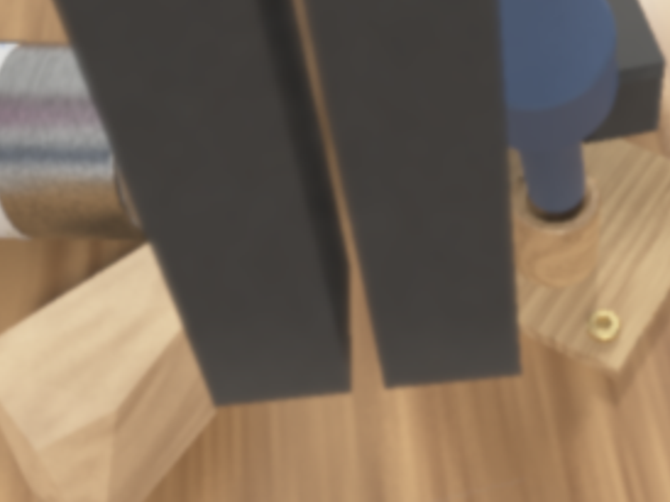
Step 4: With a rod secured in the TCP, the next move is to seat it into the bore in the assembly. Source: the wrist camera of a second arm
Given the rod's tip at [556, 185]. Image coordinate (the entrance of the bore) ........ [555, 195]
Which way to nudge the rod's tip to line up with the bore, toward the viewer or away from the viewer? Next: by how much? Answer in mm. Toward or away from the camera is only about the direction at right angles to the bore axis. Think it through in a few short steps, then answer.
Tip at [556, 185], bore at [555, 195]
Gap along the axis ≈ 6.2 mm
Pushed straight in, it lands at [556, 211]
Its miss has a component of 16.0 px toward the viewer
Scale that way ≈ 5.09 px/mm
Offset = 16.0 / 5.09 = 3.1 mm
Final answer: 3.1 mm away
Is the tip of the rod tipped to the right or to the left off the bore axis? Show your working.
Tip at [556, 185]
30 mm back along its center line: [541, 89]
If it were straight, that would be at [558, 36]
The difference has a component of 16.2 px to the left
At about 7.95 px/mm, that's 16.2 / 7.95 = 2.0 mm
Its rear end leans asin(2.0 / 30) = 4° that way, so its tip points to the right
Final answer: Right
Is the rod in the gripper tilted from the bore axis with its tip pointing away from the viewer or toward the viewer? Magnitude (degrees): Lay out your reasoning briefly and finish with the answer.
Tip at [556, 185]
30 mm back along its center line: [541, 89]
If it were straight, that would be at [558, 36]
The difference has a component of 46.6 px toward the viewer
At about 5.62 px/mm, that's 46.6 / 5.62 = 8.3 mm
Its rear end leans asin(8.3 / 30) = 16° that way, so its tip points away from the viewer
Final answer: 16° away
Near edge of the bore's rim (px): [555, 219]
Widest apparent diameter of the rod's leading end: 53 px
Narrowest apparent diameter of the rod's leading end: 48 px
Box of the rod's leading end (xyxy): [530, 161, 582, 210]
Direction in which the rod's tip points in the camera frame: [0.13, 0.36, 0.92]
